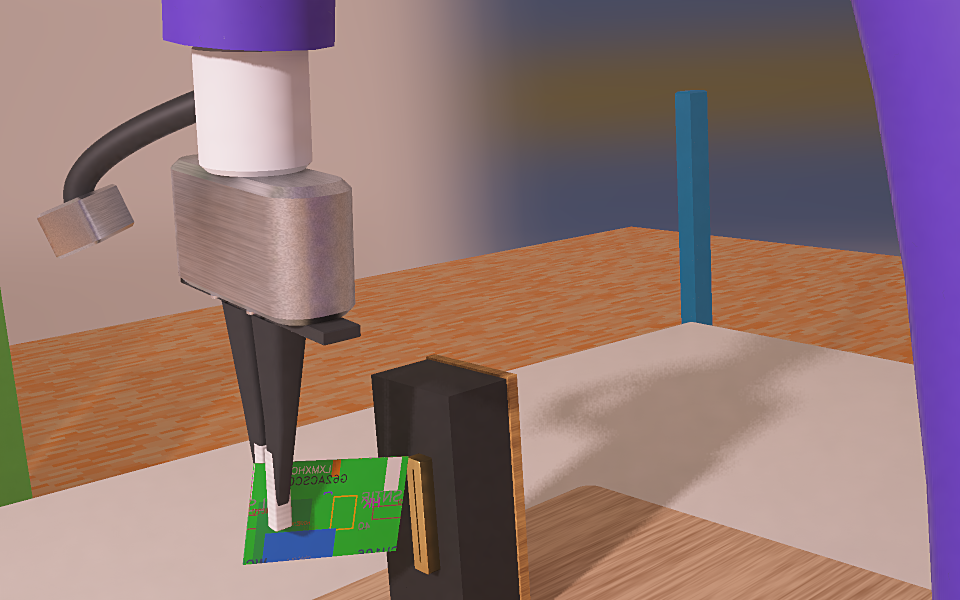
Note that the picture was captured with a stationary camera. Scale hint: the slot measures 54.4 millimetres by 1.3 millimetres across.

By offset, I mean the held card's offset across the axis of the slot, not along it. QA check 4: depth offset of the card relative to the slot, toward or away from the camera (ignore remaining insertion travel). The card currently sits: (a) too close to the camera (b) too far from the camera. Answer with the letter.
a

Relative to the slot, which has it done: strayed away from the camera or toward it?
toward

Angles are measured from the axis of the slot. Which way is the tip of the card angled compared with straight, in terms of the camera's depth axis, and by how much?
Toward the camera, 5°

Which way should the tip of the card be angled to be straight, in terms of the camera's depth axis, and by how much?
Away from the camera, 5°

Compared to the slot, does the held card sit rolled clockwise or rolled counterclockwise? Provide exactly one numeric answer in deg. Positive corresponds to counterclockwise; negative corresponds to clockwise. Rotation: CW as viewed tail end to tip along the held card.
-6

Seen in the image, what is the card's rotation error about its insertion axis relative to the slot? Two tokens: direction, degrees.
clockwise 6

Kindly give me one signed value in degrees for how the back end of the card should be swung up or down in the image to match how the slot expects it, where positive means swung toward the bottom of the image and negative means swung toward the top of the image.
+14°
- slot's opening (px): (416,516)
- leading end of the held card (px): (402,503)
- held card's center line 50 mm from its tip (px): (315,509)
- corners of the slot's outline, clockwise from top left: (412,470), (413,471), (421,561), (419,560)
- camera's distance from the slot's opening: 63.9 cm
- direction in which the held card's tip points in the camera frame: [0.86, 0.03, 0.51]
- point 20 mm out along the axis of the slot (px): (387,527)
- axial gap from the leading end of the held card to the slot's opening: 9 mm
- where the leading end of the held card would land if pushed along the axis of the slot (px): (415,498)
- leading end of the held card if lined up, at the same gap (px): (403,521)
